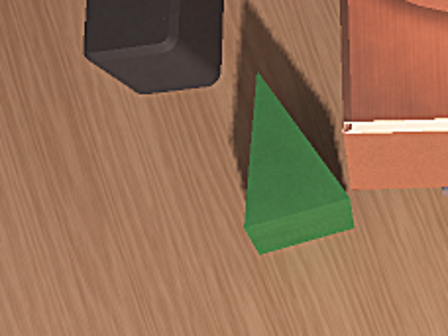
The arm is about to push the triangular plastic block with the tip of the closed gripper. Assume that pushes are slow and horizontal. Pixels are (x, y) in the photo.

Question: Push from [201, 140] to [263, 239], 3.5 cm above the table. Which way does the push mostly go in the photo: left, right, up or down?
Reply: down

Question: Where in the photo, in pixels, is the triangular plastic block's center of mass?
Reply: [289, 182]

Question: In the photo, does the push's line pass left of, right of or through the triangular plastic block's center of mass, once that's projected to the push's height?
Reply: Left of it

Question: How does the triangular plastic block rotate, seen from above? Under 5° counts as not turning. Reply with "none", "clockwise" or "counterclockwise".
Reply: counterclockwise
